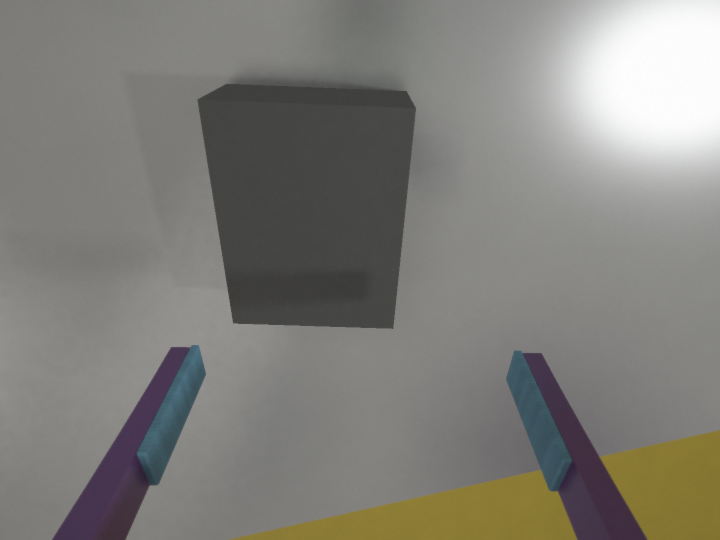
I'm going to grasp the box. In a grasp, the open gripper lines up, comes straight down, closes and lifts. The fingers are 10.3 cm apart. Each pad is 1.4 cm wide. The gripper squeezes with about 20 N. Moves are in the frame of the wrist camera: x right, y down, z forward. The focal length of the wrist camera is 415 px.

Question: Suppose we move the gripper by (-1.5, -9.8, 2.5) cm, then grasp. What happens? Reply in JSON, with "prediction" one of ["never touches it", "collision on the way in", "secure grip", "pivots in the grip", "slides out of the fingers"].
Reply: {"prediction": "secure grip"}
